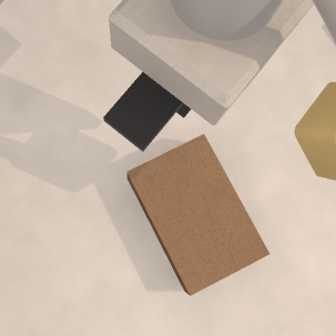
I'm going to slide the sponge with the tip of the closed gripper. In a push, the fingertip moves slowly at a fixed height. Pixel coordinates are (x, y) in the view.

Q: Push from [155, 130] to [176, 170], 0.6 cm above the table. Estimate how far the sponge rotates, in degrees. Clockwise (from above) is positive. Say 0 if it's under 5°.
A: 0
